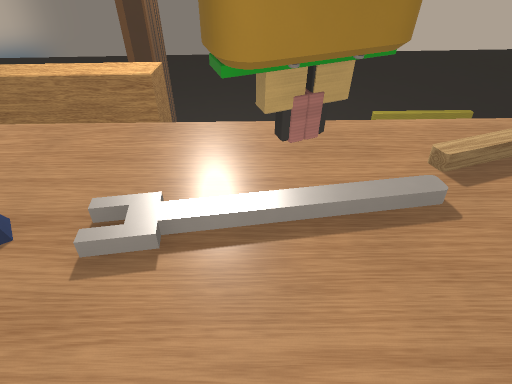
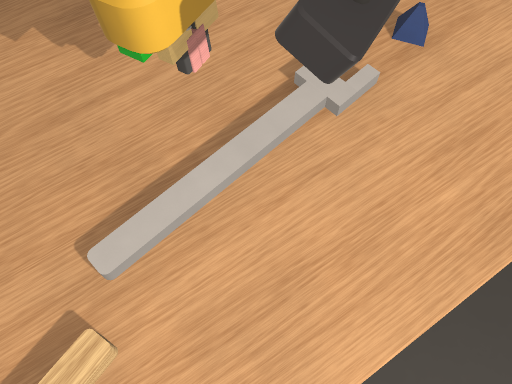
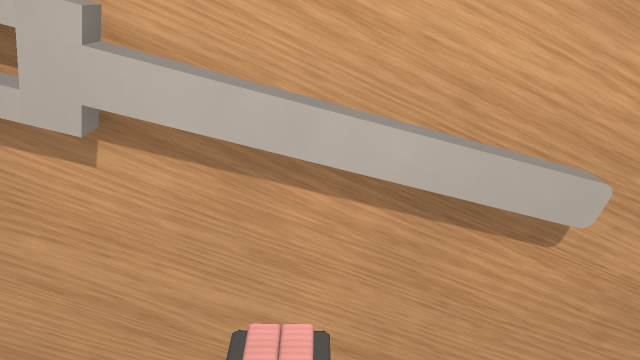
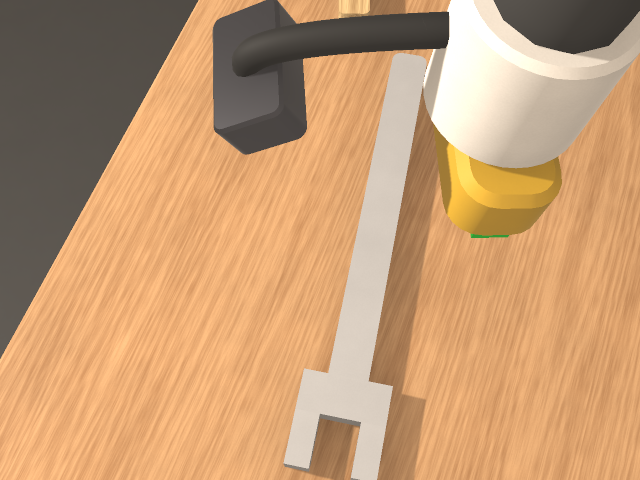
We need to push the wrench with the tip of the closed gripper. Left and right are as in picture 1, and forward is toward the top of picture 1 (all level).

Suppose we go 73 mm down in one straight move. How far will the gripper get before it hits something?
All the way
